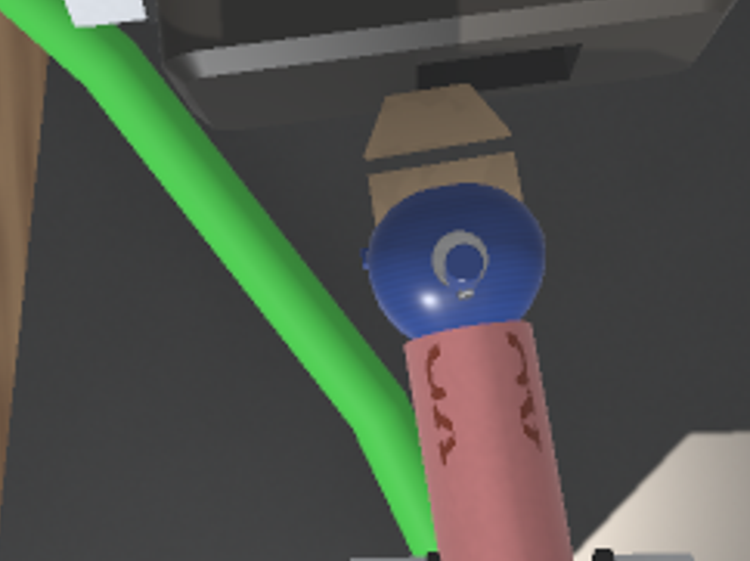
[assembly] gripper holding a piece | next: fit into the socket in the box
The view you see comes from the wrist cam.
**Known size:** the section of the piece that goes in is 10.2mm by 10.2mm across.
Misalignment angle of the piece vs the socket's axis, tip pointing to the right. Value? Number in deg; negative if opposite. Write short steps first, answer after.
Tip at [426, 98]
30 mm back along its center line: [498, 518]
If it were straight, that would be at [484, 520]
The difference has a component of 15.0 px to the right
At about 14.53 px/mm, that's 15.0 / 14.53 = 1.0 mm
Its rear end leans asin(1.0 / 30) = 2° that way, so its tip points to the left
So: -2
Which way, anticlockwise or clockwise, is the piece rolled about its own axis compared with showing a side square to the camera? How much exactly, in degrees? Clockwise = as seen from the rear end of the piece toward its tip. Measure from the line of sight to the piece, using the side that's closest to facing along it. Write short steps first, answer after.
Across its tip, its midline runs from [386, 104] to [467, 91]
Square to the camera, that would run from [386, 105] to [467, 91]
So it's rolled about 2° clockwise
So: 2 degrees clockwise
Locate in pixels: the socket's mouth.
[496, 72]
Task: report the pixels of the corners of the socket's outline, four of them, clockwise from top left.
[416, 64], [582, 43], [568, 79], [417, 99]
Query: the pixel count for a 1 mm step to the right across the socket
13.8
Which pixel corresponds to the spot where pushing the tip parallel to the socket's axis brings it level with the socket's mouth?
[424, 81]
